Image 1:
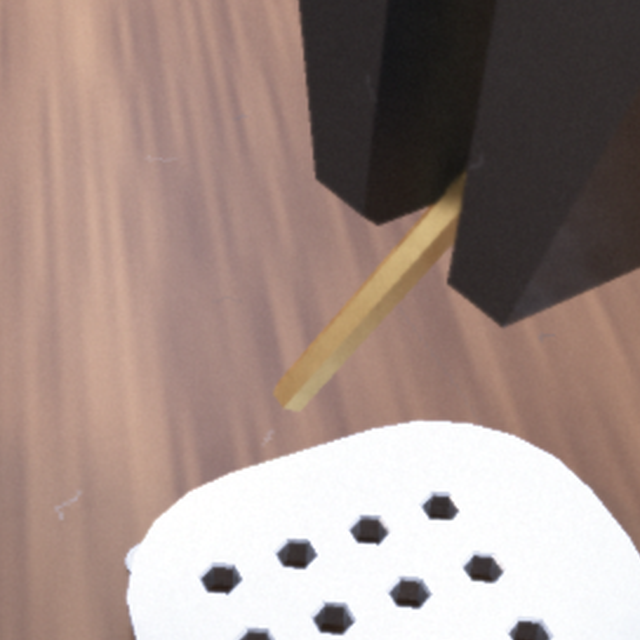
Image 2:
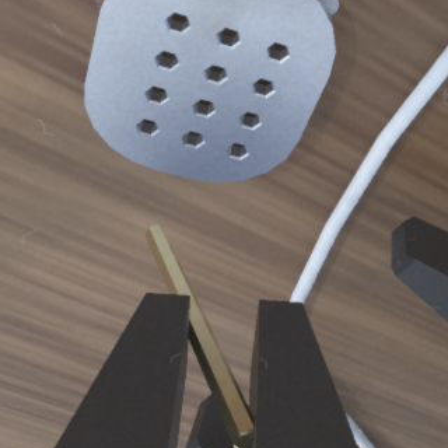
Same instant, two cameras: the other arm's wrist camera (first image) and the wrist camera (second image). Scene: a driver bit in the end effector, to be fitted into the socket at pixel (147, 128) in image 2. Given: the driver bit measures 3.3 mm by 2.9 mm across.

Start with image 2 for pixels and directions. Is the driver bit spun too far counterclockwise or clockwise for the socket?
Counterclockwise

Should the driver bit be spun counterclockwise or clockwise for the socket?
Clockwise

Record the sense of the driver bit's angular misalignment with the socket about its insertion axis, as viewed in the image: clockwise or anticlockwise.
anticlockwise

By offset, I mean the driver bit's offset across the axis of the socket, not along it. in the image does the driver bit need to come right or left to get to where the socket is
left

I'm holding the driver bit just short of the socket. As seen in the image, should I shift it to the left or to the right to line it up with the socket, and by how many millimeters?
To the left, 5.7 mm

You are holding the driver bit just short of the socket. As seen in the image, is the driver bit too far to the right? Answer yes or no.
Yes

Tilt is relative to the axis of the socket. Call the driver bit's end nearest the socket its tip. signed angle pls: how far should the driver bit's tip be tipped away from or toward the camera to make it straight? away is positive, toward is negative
-24°

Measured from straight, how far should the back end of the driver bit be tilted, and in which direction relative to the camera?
24°, away from the camera

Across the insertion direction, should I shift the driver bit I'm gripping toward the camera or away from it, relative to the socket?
I should shift it away from the camera.

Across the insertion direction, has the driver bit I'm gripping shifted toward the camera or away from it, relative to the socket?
It has shifted toward the camera.

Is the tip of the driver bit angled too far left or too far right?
Too far left

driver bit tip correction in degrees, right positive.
18

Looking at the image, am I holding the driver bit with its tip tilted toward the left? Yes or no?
Yes
